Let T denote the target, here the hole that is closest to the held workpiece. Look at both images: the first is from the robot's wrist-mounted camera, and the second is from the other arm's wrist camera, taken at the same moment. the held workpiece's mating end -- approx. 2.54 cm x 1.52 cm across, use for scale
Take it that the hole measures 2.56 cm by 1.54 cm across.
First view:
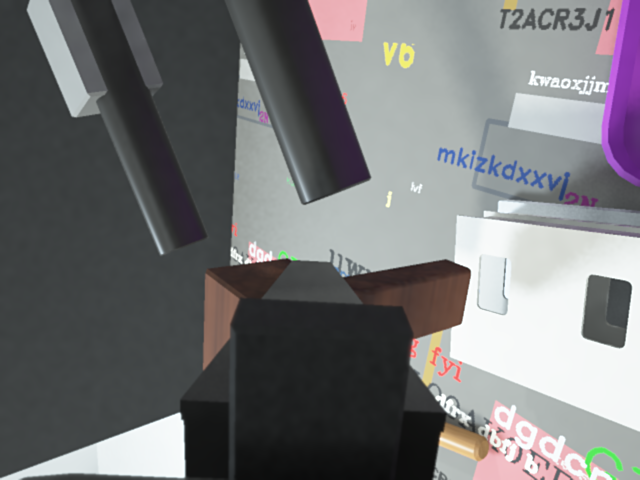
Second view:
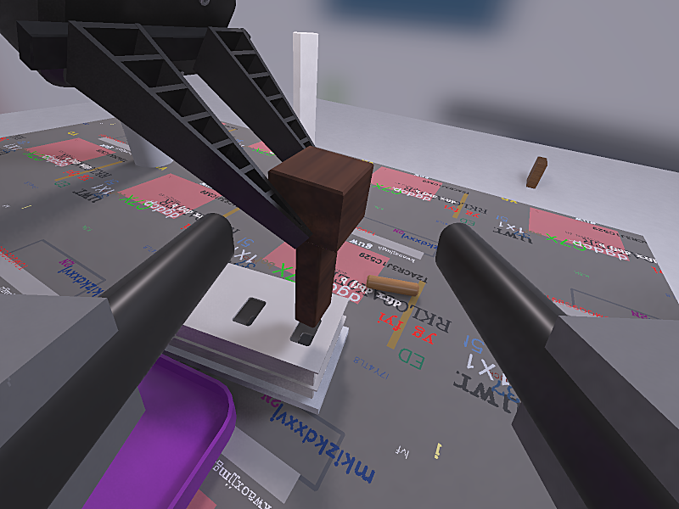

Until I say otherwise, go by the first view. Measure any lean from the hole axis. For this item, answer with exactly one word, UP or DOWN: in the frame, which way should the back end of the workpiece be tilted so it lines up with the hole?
DOWN

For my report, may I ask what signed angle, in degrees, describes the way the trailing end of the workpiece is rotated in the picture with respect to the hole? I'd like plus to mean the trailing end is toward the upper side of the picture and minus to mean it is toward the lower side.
+3°

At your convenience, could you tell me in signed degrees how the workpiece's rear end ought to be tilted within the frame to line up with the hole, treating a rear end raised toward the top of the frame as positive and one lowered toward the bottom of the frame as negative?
-3°

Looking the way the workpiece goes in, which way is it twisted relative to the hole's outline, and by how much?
Clockwise, 7°

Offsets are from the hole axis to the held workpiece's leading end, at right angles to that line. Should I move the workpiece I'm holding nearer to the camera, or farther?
I should move it nearer.

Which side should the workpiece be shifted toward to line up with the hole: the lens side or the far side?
the lens side

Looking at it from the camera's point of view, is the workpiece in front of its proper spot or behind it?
behind

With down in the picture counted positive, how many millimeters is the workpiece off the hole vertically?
-2 mm
